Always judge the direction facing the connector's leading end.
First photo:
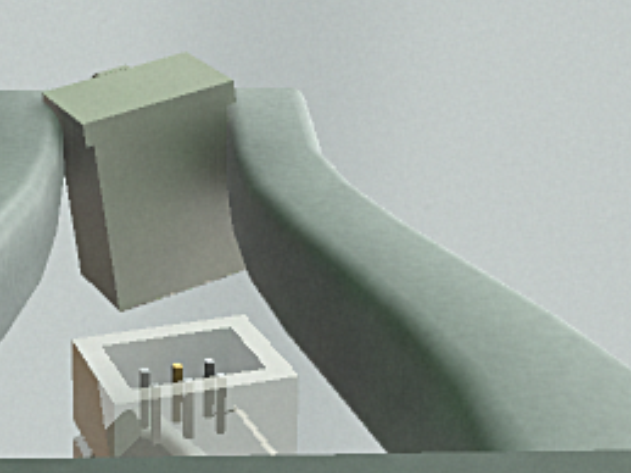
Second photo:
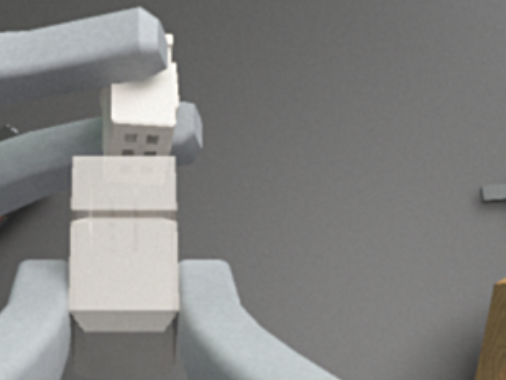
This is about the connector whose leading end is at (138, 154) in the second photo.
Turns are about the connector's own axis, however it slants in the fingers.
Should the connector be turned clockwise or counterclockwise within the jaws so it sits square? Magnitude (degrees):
Counterclockwise, 24.4°
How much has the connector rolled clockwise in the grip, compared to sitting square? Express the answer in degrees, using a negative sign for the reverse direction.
24.4
